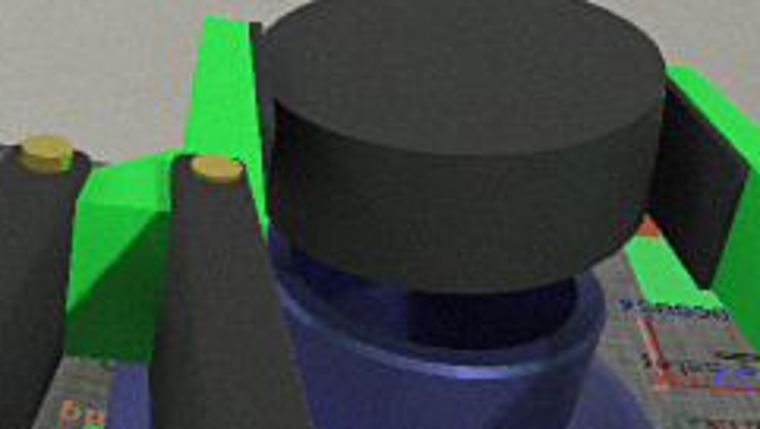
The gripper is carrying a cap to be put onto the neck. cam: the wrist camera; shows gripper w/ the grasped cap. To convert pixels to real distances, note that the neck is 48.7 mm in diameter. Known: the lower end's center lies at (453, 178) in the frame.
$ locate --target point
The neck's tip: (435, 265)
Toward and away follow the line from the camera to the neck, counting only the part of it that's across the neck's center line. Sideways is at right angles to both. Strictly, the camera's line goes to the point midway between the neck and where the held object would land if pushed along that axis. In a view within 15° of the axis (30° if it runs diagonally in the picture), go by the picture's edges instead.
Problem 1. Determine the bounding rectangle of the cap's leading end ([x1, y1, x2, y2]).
[256, 92, 648, 295]
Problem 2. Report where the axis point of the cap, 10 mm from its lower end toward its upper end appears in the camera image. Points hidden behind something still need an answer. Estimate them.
(457, 112)
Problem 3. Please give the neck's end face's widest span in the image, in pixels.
341
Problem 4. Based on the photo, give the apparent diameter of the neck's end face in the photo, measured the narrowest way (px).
171
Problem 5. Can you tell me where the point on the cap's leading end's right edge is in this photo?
(648, 195)
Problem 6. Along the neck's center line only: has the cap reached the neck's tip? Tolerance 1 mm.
No
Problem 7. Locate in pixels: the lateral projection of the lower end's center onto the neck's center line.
(452, 195)
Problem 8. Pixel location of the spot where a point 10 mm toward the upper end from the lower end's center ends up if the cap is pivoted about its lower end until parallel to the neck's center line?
(468, 111)
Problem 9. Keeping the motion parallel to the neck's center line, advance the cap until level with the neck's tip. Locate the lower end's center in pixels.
(437, 247)
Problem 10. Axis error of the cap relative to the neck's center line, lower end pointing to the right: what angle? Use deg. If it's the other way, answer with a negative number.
8
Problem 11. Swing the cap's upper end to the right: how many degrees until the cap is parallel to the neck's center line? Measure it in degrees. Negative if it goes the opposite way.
8
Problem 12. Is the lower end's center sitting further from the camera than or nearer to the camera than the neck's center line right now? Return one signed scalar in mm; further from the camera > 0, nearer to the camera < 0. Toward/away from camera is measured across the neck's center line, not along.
5.0
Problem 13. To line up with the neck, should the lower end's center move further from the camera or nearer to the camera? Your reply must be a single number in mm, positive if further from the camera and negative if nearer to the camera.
-5.0
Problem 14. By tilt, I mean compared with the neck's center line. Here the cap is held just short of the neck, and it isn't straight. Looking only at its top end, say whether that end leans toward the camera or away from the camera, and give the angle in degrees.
Toward the camera, 6°
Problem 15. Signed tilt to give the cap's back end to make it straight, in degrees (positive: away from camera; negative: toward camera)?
+6°
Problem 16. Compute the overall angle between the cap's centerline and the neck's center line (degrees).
10
